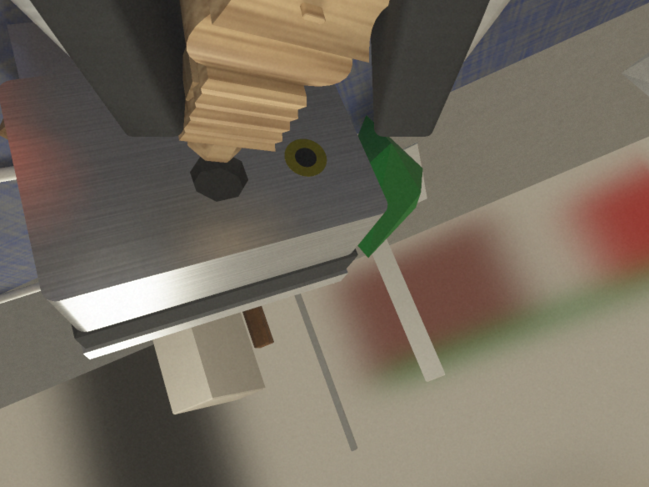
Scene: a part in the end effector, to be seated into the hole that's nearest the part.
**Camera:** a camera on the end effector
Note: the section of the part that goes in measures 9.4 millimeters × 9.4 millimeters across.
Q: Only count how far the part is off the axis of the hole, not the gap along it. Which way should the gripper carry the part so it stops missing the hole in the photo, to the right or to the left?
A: It should carry it to the right.
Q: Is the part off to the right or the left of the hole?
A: It's off to the left.
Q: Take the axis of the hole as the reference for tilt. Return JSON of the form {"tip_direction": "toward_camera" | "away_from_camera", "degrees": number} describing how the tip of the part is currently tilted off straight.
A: {"tip_direction": "toward_camera", "degrees": 6}
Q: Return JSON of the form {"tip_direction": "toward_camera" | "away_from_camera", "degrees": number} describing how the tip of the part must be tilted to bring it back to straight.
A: {"tip_direction": "away_from_camera", "degrees": 6}
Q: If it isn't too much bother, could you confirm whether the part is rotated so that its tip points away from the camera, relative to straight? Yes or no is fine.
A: No
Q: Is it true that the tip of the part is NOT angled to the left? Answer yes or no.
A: no
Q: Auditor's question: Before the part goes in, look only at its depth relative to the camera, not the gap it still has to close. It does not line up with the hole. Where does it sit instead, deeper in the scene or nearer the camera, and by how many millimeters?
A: Nearer the camera, 0.6 mm
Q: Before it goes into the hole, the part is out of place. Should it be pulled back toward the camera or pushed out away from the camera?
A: Pushed out
